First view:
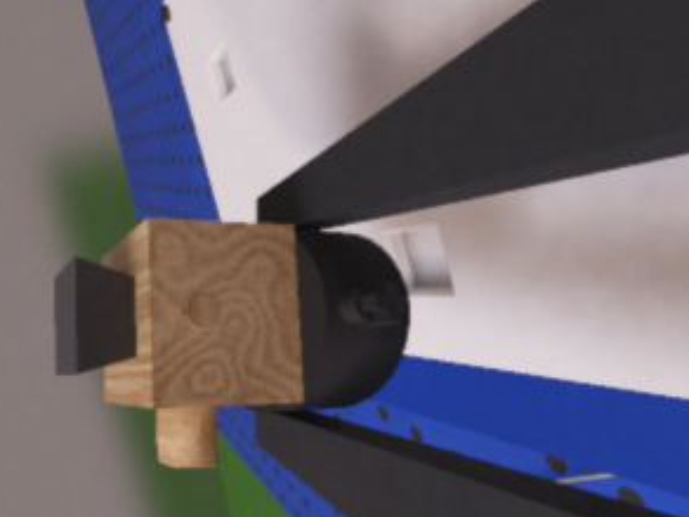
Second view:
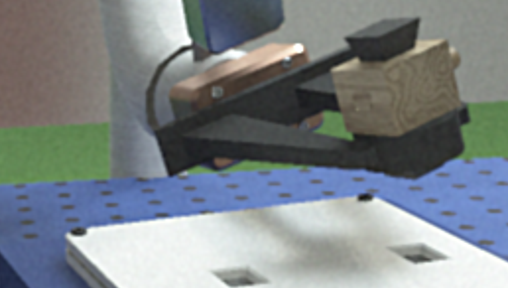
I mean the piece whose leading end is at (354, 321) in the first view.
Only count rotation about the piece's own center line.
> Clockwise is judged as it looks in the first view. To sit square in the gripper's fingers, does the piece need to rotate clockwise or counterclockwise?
Clockwise
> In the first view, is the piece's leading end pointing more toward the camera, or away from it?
Away
